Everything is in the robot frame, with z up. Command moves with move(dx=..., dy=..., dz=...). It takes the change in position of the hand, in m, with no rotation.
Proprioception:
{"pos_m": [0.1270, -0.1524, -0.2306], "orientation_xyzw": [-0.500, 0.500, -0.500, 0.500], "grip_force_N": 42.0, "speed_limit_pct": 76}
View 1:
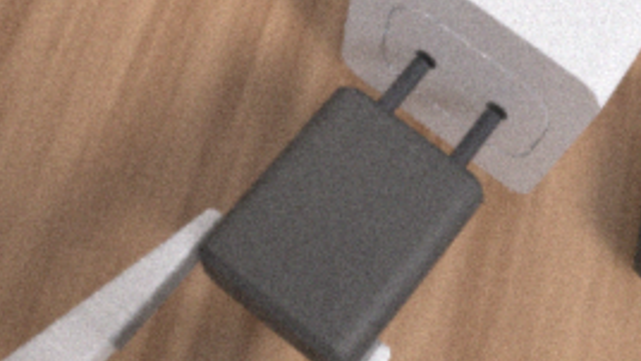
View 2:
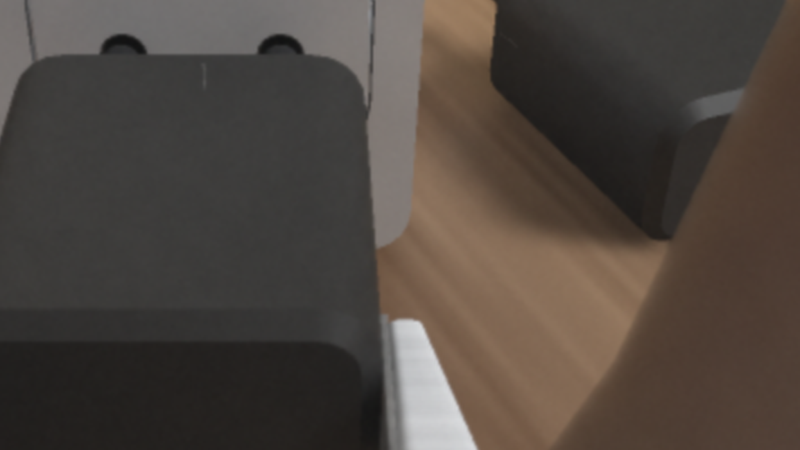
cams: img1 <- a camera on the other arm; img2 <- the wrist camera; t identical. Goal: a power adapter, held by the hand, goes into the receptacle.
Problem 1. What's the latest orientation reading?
[-0.500, 0.500, -0.500, 0.500]
